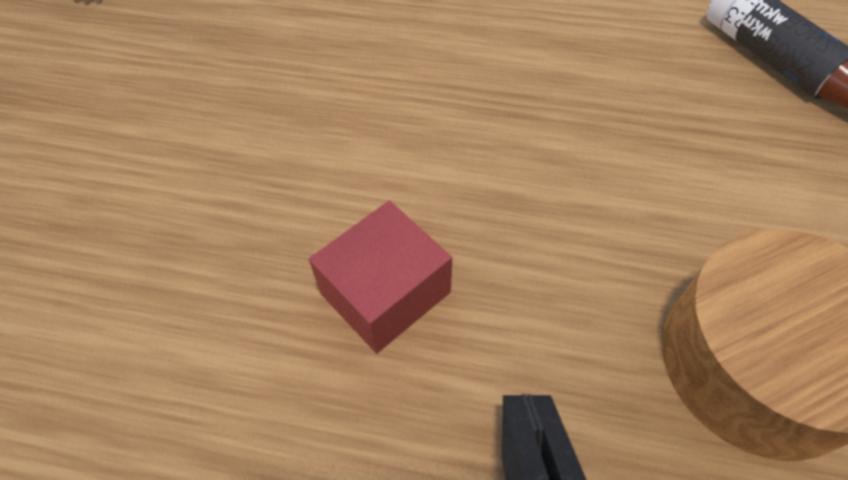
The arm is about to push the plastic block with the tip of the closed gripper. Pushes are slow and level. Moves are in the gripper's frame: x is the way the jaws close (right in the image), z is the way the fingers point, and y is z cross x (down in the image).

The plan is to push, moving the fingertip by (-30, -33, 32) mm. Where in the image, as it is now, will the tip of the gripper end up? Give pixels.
(406, 265)

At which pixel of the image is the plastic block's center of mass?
(383, 276)

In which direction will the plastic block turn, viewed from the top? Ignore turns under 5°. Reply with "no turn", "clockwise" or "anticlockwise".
anticlockwise

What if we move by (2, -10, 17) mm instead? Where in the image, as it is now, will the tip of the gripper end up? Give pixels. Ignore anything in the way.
(526, 361)

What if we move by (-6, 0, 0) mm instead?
(501, 425)

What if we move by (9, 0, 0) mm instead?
(562, 425)

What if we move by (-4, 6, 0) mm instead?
(508, 445)
